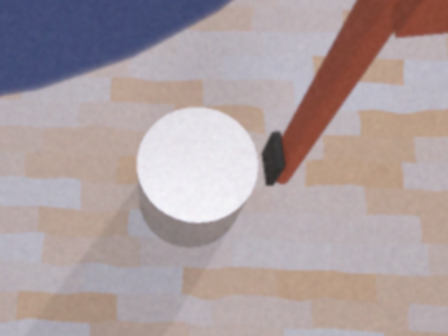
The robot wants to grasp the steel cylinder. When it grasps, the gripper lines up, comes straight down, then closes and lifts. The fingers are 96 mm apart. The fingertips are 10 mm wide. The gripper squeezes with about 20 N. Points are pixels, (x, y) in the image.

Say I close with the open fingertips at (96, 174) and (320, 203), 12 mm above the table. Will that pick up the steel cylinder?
Yes
